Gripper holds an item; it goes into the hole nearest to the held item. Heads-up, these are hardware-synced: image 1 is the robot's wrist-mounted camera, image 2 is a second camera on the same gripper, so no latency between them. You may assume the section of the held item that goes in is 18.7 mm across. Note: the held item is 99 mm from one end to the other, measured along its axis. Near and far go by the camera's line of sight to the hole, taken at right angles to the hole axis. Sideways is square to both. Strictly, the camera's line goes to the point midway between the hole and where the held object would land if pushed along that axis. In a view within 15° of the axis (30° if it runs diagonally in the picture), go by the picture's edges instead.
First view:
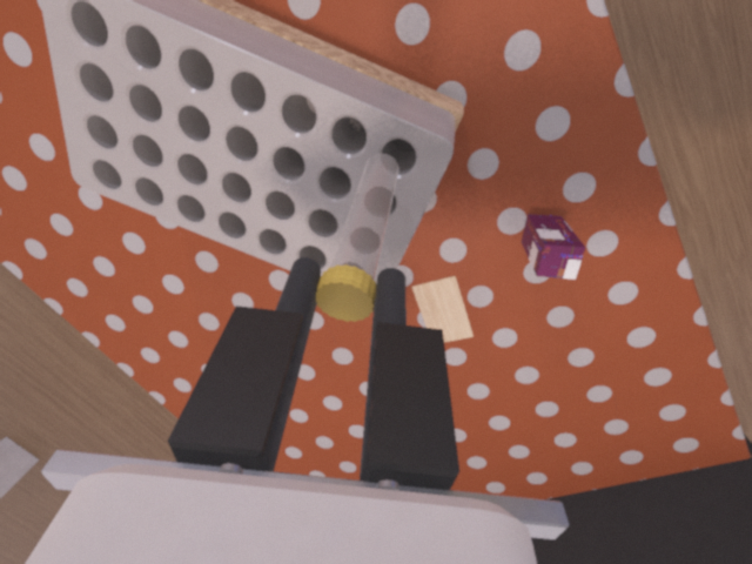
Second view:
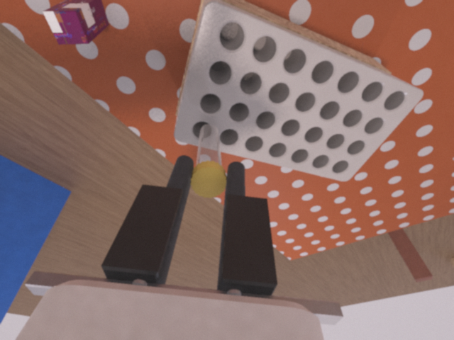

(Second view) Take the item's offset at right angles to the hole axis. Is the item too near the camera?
Yes

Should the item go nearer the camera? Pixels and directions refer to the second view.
No

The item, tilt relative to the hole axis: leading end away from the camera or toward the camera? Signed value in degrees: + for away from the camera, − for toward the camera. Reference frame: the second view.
11

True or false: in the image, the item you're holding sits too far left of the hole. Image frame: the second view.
False

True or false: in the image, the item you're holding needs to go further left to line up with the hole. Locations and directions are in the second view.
True

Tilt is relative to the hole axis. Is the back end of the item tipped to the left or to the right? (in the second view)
left

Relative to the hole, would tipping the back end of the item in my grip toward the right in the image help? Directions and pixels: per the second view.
Yes
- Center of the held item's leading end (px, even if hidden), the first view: [382, 168]
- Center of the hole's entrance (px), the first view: [397, 158]
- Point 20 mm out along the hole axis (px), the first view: [392, 170]
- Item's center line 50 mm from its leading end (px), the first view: [366, 224]
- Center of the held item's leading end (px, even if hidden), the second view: [209, 132]
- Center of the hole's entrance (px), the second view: [202, 131]
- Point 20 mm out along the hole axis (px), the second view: [202, 141]
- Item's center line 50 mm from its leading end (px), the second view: [209, 152]
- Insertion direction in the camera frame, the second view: [-0.08, -0.64, 0.76]
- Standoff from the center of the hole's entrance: 9.2 mm
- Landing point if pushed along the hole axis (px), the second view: [209, 128]
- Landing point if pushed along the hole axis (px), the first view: [385, 162]
